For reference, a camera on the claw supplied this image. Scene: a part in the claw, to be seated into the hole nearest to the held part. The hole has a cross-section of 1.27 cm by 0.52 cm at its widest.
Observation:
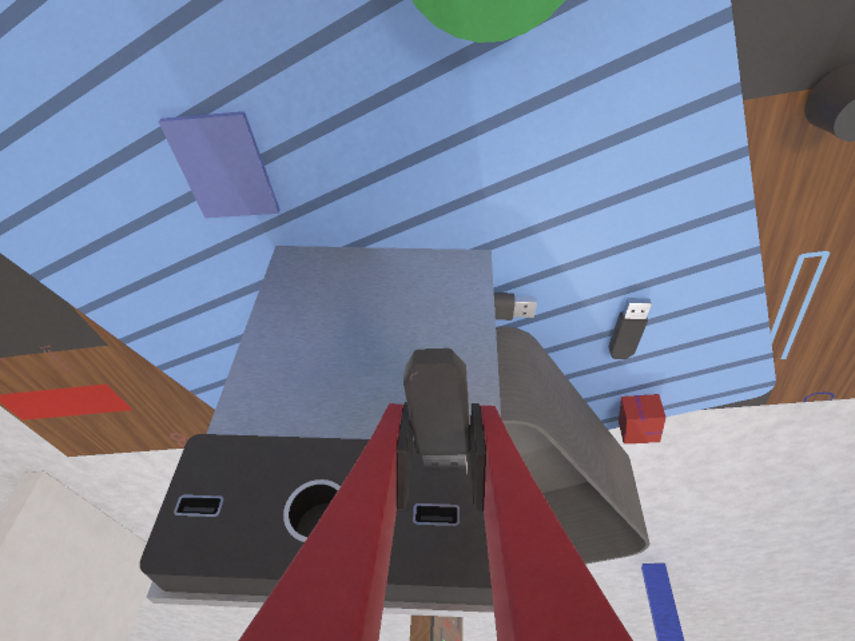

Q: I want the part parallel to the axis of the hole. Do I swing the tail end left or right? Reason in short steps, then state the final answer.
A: Tip at (446, 468)
30 mm back along its center line: (438, 401)
If it were straight, that would be at (448, 408)
The difference has a component of 10.0 px left
At about 4.07 px/mm, that's 10.0 / 4.07 = 2.5 mm
Its tail end leans asin(2.5 / 30) = 5° that way, so its tip points right
Answer: right
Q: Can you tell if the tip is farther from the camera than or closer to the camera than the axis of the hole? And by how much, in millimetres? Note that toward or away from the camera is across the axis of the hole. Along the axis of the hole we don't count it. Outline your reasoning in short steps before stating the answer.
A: Tip at (446, 468), hole at (436, 514)
Gap along the axis ≈ 20.2 mm
Pushed straight in, it lands at (445, 500)
Its miss has a component of 14.6 px farther from the camera
Scale that way ≈ 3.12 px/mm
Offset = 14.6 / 3.12 = 4.7 mm
Answer: farther, 4.7 mm
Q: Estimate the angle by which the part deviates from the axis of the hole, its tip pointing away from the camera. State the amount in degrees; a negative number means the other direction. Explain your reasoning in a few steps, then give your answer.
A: Tip at (446, 468)
30 mm back along its center line: (438, 401)
If it were straight, that would be at (448, 408)
The difference has a component of 6.9 px farther from the camera
At about 3.38 px/mm, that's 6.9 / 3.38 = 2.0 mm
Its tail end leans asin(2.0 / 30) = 4° that way, so its tip points closer to the camera
Answer: -4
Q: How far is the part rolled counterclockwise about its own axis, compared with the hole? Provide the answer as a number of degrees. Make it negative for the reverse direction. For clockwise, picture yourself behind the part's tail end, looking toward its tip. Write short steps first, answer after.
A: Across its tip, its midline runs from (425, 468) to (467, 467)
Matched to the hole, that would run from (425, 468) to (467, 468)
So it's rolled about 1° counterclockwise
Answer: 1
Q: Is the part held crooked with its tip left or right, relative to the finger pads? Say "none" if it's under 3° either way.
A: right
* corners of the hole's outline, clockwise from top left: (416, 505), (457, 507), (457, 523), (415, 521)
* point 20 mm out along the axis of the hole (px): (436, 483)
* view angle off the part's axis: 32°
